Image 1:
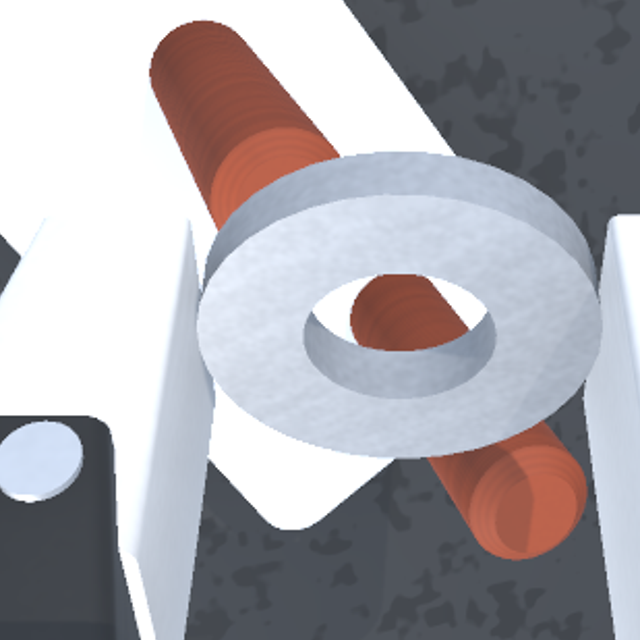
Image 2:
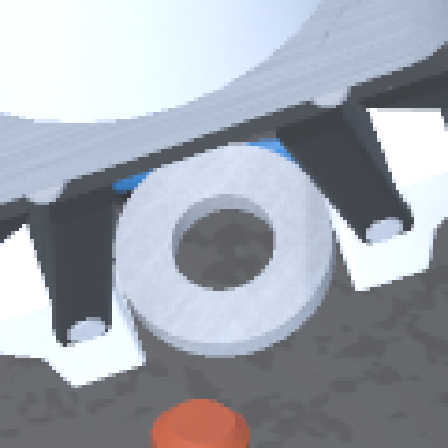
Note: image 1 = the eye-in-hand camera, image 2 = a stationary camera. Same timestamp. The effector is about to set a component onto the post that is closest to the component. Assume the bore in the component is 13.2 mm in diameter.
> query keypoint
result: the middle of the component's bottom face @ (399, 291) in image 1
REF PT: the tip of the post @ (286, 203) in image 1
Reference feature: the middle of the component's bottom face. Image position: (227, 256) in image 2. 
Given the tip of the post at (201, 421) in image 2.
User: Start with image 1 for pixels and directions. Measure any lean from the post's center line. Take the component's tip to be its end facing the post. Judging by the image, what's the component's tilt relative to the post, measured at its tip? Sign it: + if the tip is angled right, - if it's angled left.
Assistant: 15.1°
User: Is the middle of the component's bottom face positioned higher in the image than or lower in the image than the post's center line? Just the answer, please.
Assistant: Higher
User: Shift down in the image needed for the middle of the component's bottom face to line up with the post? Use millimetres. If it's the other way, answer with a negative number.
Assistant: 1.7
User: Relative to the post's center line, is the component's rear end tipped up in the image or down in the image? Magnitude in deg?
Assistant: Down, 25.1 deg
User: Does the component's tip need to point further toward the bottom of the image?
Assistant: Yes
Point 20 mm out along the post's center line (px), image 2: (206, 296)
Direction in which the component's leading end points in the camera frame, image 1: [0.00, -0.64, 0.77]
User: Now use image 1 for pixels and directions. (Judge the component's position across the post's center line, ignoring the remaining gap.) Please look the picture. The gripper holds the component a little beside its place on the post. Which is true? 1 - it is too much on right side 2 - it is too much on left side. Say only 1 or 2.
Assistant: 1
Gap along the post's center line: 24.6 mm
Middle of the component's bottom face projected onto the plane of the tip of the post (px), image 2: (221, 410)
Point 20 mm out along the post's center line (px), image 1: (343, 293)
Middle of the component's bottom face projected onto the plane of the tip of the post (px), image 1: (318, 182)
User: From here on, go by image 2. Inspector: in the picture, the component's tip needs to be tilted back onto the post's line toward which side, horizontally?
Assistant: Left
